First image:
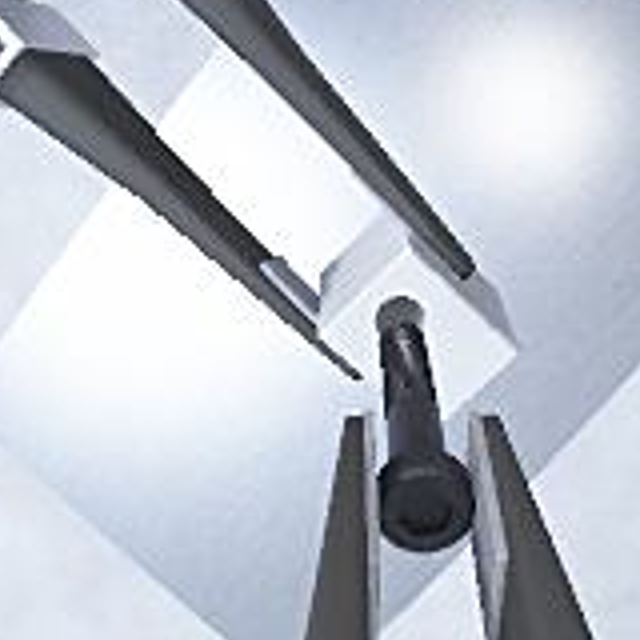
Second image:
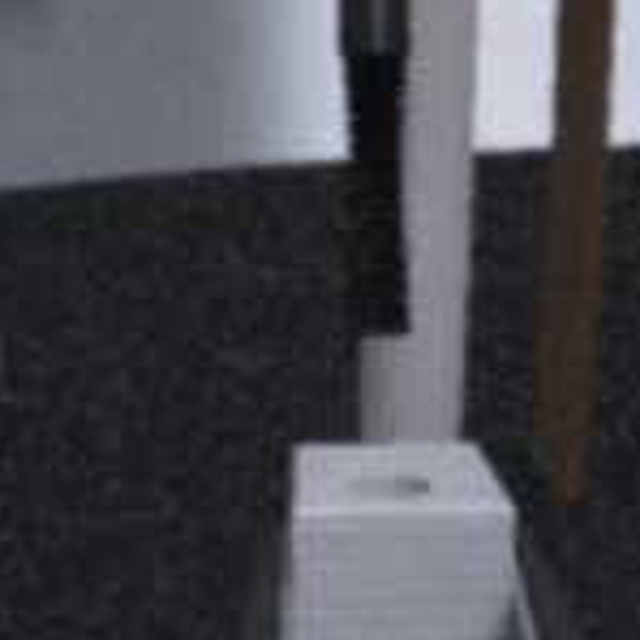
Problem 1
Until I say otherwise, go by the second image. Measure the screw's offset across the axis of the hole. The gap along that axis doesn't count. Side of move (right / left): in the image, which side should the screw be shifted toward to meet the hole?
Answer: Right
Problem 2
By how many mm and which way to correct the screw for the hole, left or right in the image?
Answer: 1.5 mm right
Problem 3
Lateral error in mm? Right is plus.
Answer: -1.5 mm
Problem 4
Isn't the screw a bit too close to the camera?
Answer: Yes
